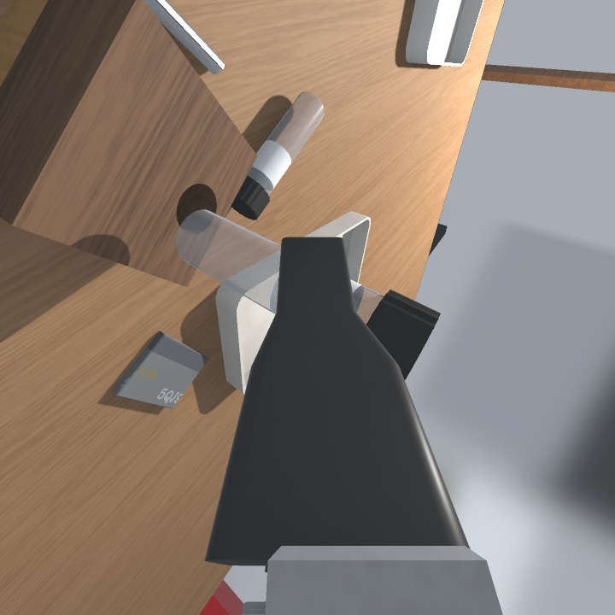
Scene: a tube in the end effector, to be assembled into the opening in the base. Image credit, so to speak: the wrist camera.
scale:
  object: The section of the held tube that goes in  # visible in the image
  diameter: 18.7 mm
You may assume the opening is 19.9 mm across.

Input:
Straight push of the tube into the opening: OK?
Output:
No. Move the tube 0.86 cm toward the top of the picture and 1.20 cm further from the camera. Then guide it straight in.

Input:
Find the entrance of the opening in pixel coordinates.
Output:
[197, 209]

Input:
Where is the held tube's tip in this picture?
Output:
[196, 235]

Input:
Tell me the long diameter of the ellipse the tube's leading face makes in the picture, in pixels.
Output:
50 px

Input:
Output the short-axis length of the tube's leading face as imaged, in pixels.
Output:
36 px

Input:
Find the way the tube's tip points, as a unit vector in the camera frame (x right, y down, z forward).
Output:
[-0.82, -0.45, 0.35]

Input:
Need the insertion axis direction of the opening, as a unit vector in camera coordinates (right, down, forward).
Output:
[-0.82, -0.43, 0.38]

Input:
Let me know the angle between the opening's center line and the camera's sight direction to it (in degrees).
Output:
45.3°

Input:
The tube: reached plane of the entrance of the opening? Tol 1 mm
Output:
no

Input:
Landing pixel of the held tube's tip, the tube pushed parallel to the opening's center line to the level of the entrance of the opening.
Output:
[165, 220]
